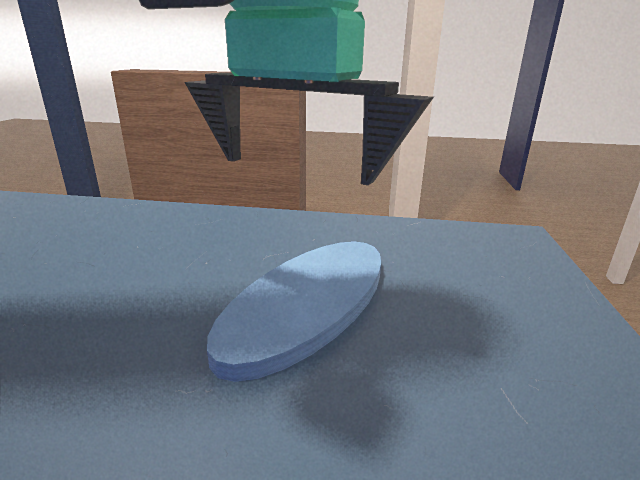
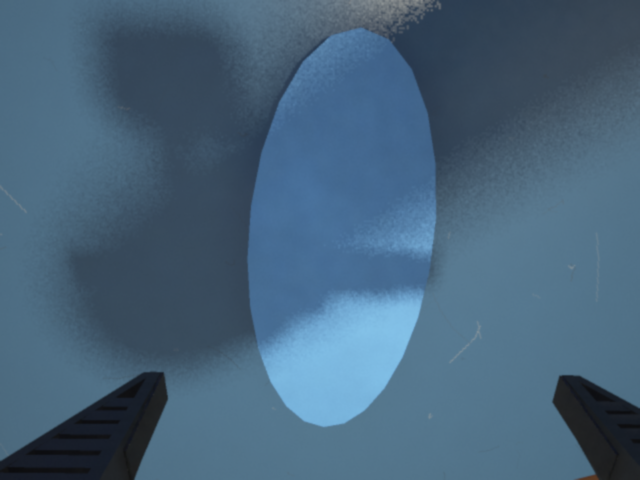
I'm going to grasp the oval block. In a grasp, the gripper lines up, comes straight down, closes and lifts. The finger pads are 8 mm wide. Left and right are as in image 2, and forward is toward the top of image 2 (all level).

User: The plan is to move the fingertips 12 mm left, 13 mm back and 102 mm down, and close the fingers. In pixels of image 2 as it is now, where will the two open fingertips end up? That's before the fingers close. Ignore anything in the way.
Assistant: [214, 254] and [418, 255]

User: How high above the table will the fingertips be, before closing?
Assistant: 5 mm

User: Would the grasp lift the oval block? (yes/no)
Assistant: no

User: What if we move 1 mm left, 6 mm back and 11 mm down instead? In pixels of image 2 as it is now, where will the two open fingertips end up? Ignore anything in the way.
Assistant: [179, 375] and [528, 378]

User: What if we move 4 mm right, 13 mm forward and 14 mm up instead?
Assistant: [155, 385] and [622, 389]
